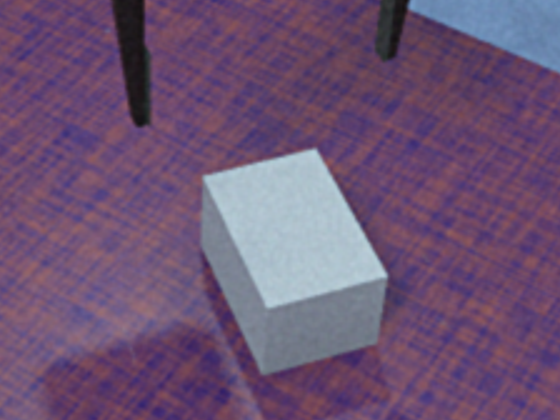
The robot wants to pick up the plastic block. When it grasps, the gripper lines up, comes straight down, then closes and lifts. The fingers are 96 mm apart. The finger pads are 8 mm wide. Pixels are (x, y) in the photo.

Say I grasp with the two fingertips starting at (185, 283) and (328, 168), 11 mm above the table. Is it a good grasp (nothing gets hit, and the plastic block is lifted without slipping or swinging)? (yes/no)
no
